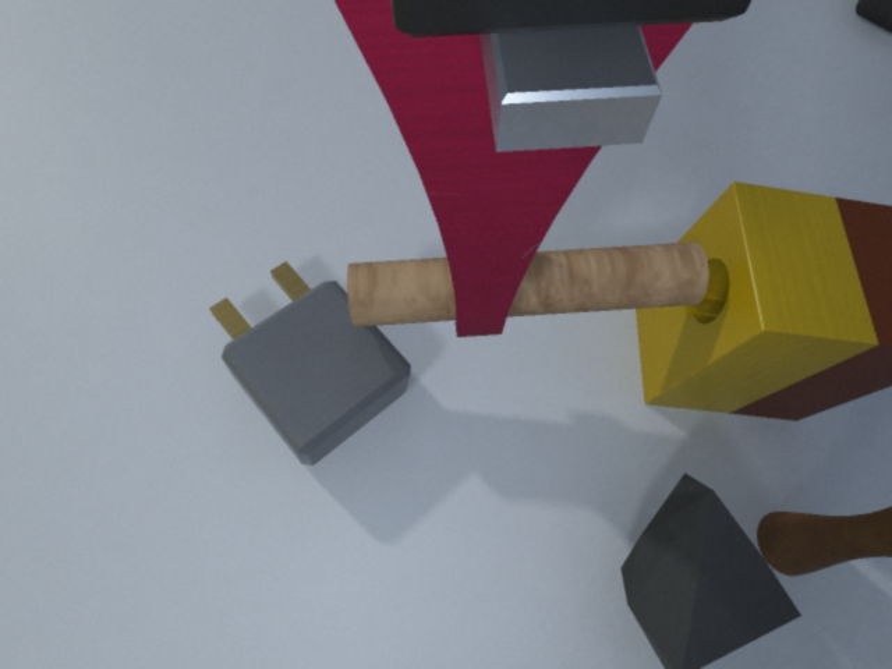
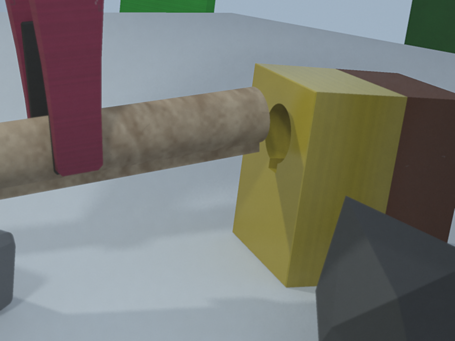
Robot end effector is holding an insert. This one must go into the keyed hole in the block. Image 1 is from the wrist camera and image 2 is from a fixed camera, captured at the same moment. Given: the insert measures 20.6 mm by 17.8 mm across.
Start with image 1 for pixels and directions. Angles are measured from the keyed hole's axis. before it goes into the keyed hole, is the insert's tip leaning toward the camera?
yes
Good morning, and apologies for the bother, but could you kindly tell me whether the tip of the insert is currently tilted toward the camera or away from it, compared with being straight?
Toward
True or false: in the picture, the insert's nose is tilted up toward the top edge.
True
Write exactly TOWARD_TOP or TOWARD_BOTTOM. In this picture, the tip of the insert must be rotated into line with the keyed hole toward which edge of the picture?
TOWARD_BOTTOM
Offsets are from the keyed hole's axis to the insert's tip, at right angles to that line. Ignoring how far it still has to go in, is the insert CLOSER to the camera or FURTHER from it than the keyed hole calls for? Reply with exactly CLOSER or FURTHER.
CLOSER
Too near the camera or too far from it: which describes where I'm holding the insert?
Too near the camera.
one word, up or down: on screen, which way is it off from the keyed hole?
up
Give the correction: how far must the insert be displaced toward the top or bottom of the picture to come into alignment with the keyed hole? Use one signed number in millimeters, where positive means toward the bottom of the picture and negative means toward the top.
+4.3 mm
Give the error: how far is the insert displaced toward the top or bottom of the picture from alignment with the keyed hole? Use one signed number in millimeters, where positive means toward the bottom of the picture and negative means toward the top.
-4.3 mm
